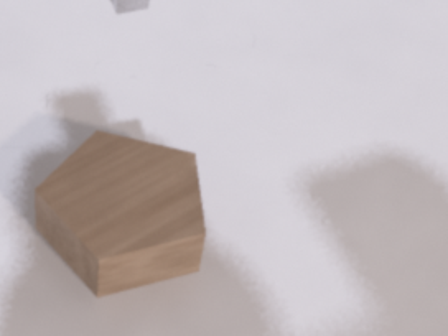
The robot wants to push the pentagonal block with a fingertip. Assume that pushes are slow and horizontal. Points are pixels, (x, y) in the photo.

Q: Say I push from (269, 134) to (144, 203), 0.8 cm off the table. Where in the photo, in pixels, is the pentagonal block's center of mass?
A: (124, 210)

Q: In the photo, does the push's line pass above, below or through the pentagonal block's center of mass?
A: Through it

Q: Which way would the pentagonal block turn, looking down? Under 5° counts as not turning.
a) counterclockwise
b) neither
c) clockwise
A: b
